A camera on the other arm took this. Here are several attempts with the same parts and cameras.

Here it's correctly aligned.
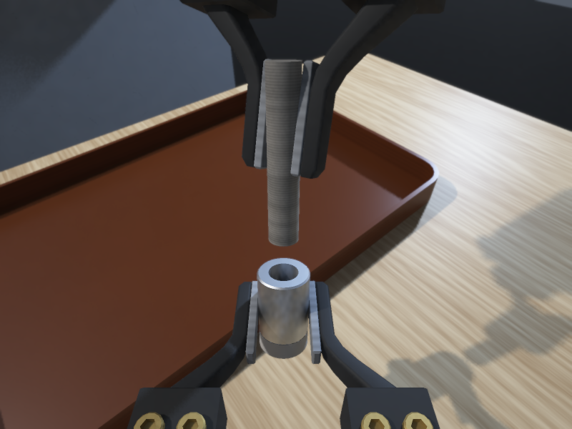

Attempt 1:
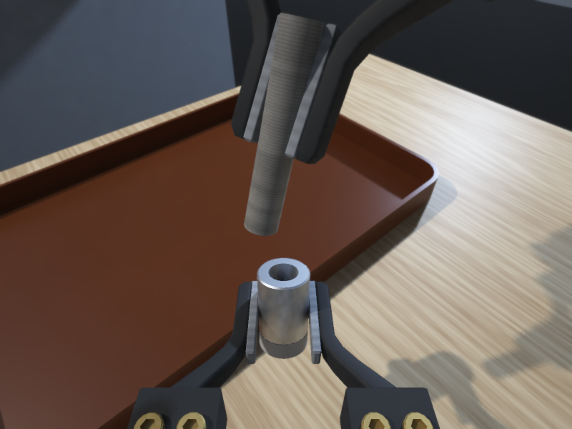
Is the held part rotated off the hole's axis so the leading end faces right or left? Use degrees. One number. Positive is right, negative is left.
-11

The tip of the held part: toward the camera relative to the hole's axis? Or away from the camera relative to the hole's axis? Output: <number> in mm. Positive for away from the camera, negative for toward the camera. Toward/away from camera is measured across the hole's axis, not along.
-8

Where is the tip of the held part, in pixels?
(261, 226)

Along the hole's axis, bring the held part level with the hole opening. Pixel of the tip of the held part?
(263, 292)

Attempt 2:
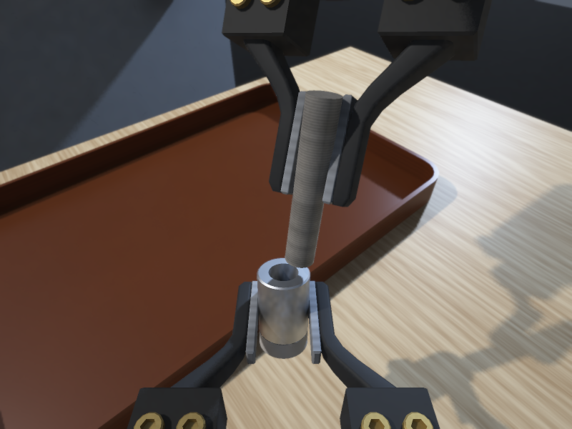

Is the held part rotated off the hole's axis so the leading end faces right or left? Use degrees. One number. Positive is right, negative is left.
-6

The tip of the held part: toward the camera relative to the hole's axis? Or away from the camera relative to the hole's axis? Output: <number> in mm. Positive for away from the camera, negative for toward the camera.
0

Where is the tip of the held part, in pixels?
(299, 258)

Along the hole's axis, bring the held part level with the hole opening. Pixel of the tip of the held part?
(299, 272)

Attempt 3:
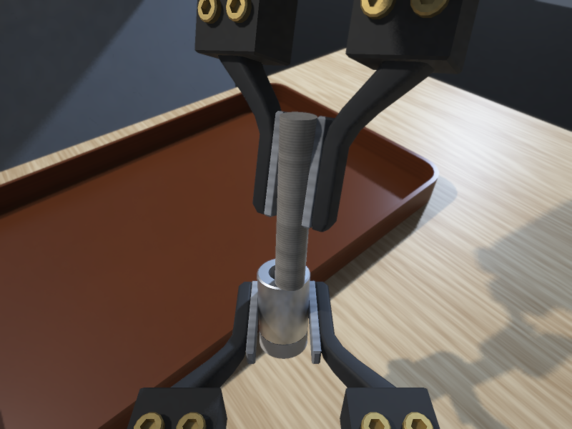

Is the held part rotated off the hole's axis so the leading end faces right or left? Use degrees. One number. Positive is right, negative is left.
-2

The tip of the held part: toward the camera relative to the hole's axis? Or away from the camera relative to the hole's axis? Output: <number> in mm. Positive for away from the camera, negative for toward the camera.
-5

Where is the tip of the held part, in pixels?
(289, 281)

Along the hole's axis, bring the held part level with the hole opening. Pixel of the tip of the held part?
(289, 282)

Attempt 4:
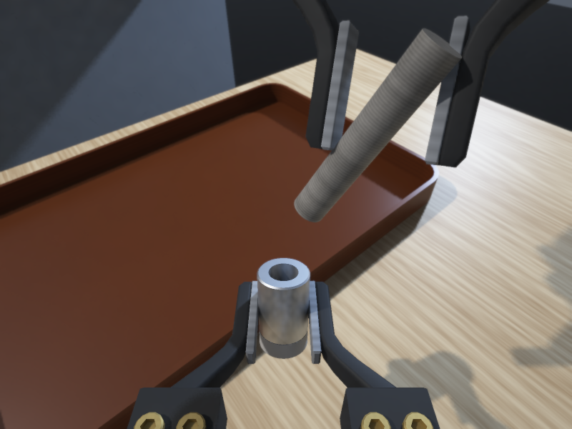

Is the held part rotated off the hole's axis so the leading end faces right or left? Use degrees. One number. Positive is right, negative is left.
-28

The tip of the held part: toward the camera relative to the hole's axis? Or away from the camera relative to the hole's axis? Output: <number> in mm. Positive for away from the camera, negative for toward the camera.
-4

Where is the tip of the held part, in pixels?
(308, 209)

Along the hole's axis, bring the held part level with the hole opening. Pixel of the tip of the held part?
(306, 281)

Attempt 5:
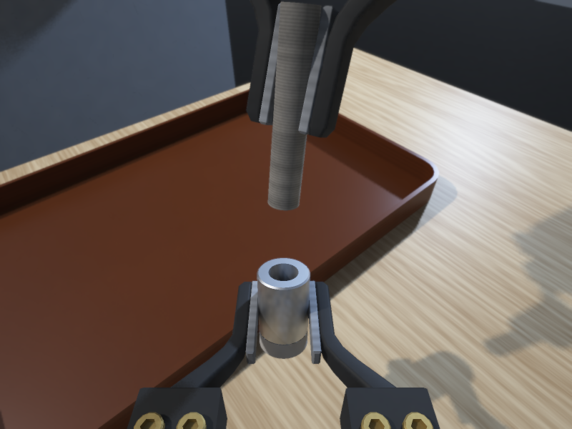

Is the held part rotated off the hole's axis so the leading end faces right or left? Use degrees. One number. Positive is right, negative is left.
-4

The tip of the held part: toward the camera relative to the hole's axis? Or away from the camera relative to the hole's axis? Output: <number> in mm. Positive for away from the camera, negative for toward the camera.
0

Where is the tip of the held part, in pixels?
(283, 202)

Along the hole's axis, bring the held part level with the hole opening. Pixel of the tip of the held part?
(283, 271)

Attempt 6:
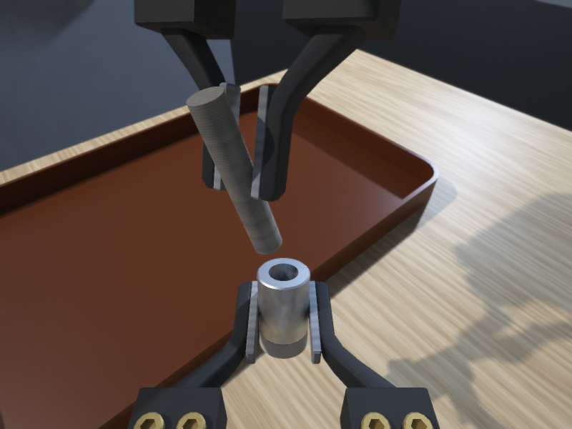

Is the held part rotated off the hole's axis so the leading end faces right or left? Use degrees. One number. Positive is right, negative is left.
15

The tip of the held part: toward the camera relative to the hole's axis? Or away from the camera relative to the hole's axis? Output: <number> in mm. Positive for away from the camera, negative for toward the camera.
2

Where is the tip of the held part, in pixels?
(268, 243)

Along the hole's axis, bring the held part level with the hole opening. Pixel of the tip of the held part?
(268, 266)

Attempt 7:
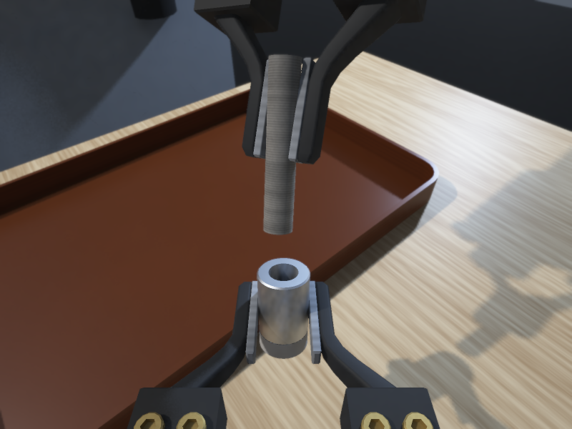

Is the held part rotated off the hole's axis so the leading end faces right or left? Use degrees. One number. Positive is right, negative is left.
-3

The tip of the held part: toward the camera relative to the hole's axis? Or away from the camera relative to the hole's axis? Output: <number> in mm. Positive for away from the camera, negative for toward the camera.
3

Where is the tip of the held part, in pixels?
(277, 229)

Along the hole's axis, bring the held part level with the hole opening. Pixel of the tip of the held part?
(278, 265)
